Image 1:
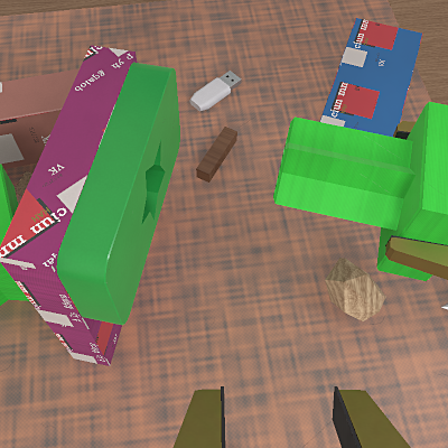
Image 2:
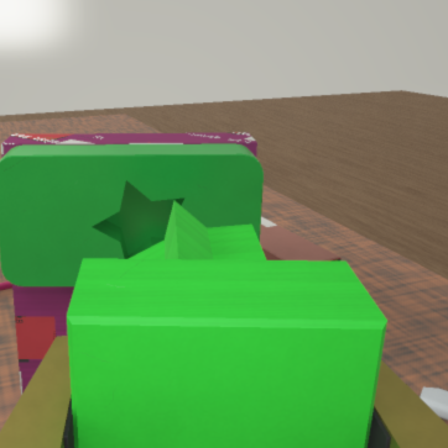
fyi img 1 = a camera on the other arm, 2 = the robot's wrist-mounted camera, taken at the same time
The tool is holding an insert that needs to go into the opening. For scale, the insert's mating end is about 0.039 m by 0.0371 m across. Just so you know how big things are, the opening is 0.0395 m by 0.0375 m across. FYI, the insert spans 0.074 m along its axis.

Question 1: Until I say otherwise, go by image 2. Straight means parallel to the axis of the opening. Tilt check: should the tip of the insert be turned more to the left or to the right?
left

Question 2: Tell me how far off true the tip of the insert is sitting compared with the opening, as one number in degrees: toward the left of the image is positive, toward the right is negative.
-2°

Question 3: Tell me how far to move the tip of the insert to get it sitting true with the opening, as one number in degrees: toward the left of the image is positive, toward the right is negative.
2°

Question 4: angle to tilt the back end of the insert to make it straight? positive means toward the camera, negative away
+2°

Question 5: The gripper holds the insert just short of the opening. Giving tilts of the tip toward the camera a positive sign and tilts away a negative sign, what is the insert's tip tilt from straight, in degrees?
+2°

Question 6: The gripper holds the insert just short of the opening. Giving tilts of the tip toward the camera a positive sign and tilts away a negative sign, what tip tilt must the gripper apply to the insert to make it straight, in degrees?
-2°

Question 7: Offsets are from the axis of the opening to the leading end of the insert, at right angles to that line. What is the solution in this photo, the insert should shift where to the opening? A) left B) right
A

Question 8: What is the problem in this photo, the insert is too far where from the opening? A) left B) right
B

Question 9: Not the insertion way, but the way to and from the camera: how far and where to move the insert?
8.8 mm farther from the camera

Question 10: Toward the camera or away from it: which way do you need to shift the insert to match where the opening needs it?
Away
